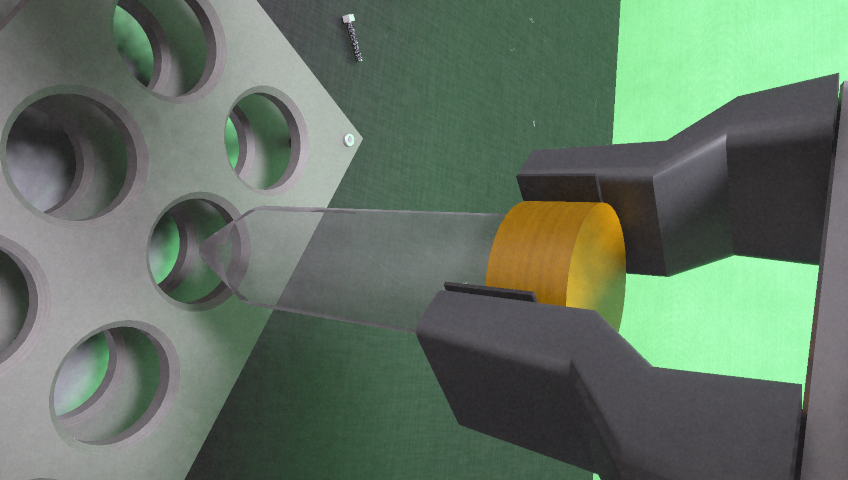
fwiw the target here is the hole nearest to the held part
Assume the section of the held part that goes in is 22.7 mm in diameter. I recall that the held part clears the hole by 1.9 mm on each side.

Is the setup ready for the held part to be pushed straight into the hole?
Yes. It's lined up and straight, so guide it straight in.
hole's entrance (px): (202, 251)
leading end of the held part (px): (208, 250)
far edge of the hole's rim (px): (244, 256)
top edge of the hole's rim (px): (209, 199)
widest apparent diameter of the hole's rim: 106 px
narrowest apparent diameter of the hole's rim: 91 px
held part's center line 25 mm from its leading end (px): (279, 257)
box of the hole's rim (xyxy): [152, 198, 245, 304]
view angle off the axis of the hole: 36°
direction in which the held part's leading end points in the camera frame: [-0.82, -0.05, 0.57]
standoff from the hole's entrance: 3.4 mm
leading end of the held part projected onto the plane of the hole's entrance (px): (200, 249)
